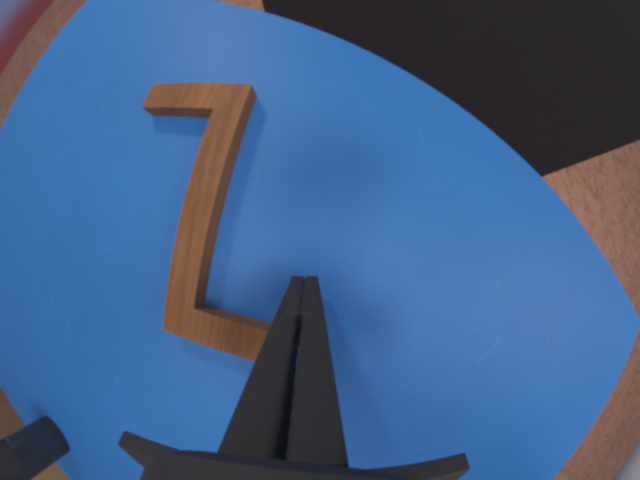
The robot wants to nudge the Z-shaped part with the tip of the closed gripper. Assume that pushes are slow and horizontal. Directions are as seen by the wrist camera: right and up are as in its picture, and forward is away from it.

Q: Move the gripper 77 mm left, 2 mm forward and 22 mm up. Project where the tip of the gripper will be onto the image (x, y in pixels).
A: [176, 249]

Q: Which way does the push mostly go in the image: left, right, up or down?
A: left

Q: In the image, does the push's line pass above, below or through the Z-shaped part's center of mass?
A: Below it

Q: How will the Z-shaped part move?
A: It slides, and turns clockwise by about 15° (seen from above).
